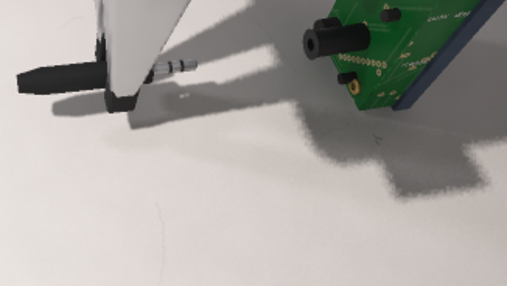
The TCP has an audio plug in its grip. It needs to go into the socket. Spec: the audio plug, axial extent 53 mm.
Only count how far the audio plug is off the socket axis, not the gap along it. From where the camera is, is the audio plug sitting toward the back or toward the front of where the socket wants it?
back
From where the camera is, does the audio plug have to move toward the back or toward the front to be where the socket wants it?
front
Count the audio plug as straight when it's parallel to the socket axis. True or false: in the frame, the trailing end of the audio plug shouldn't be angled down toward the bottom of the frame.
False
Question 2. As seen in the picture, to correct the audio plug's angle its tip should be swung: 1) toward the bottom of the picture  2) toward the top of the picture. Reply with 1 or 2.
2
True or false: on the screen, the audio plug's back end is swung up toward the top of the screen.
True
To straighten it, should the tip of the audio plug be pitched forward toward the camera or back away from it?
The tip should be pitched forward toward the camera.
